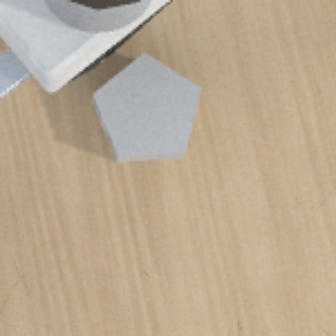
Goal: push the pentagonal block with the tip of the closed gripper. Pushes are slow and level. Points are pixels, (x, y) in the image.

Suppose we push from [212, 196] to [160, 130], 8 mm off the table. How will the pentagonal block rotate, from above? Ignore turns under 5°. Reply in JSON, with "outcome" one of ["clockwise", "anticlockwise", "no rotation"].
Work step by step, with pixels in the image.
In the image, it goes mostly up.
The center of mass is at [147, 112].
The push's line passes through the center of mass.
Pushing up, through the center of mass, slides it with almost no turn.
Answer: {"outcome": "no rotation"}
